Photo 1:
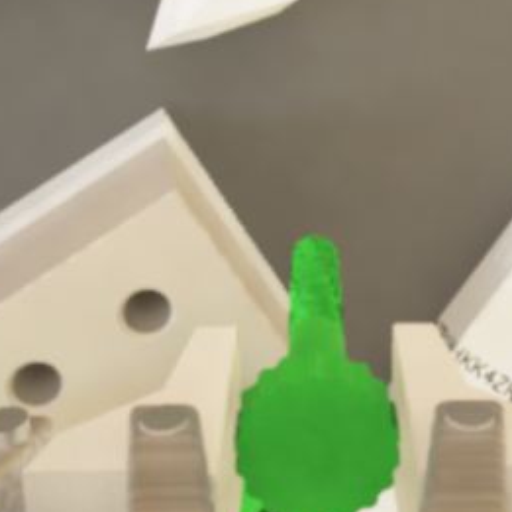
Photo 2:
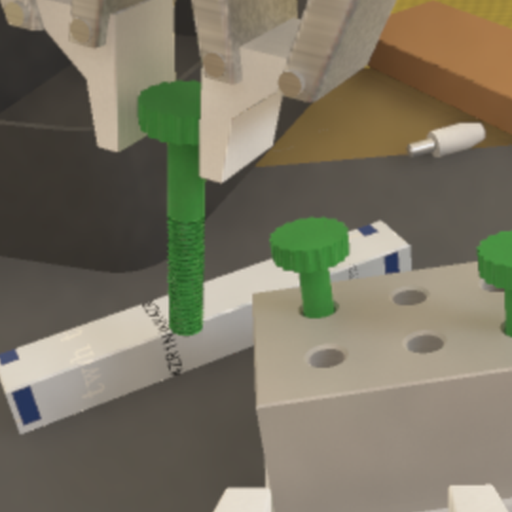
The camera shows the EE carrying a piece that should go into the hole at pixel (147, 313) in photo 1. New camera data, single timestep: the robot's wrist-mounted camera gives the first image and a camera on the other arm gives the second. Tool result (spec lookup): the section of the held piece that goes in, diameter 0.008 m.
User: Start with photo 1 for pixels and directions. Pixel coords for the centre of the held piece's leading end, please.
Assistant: [314, 256]
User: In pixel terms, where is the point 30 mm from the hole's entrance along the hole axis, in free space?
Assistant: [155, 402]
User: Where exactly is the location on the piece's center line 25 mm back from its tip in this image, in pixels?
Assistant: [315, 325]
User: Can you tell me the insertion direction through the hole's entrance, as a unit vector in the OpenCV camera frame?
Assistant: [-0.21, -0.24, 0.95]
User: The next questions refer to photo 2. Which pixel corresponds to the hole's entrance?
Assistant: [326, 355]
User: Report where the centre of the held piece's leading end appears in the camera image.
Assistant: [186, 327]
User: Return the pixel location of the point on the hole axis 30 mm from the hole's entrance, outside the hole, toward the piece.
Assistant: [310, 239]
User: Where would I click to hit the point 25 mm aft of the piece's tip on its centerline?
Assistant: [186, 232]
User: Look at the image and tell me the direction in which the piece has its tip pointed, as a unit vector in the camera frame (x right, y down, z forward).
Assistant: [-0.09, 0.85, 0.52]
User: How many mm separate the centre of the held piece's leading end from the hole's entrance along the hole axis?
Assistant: 10.8 mm
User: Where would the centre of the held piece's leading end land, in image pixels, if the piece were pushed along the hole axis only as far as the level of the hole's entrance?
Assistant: [194, 366]
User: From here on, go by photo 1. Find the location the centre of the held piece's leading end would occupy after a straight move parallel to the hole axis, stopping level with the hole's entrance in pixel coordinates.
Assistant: [302, 233]
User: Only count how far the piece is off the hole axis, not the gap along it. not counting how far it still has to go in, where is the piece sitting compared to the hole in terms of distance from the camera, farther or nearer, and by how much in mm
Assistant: nearer, 5.6 mm
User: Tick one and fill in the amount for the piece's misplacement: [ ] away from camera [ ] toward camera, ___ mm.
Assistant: Toward camera, 5.6 mm
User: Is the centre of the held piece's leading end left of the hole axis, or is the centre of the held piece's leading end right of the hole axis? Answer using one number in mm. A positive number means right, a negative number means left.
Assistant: 30.5
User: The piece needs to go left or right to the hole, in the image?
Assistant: Left
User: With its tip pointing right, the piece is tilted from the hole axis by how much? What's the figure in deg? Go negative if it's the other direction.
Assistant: 12
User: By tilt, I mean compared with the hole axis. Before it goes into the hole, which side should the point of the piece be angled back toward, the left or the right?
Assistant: It should be angled back toward the left.
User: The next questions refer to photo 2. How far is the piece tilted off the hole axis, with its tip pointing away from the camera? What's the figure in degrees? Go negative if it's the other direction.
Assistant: 6
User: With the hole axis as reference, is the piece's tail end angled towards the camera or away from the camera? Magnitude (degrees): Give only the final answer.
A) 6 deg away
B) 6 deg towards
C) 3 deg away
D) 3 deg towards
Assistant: B
